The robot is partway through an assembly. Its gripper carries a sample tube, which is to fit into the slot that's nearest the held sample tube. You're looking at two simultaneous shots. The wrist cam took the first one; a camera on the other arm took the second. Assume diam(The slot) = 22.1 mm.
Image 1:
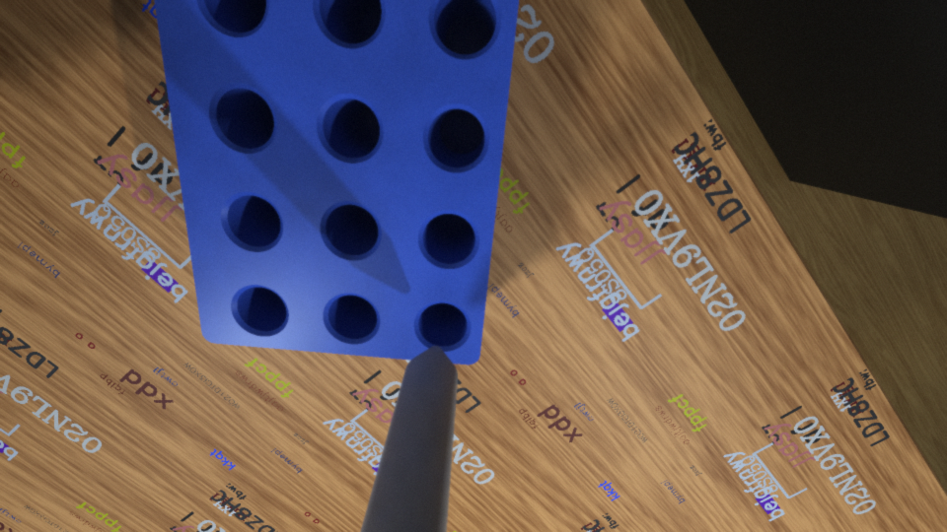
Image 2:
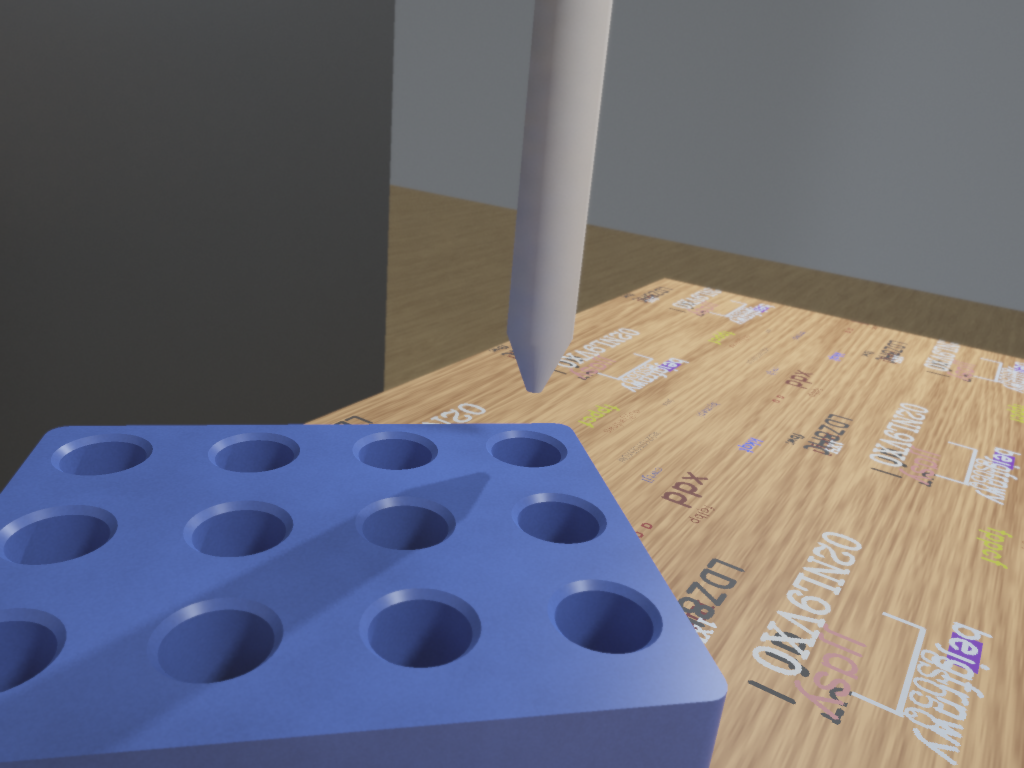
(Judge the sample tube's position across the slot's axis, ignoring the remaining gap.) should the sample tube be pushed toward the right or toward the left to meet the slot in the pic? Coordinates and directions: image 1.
toward the right
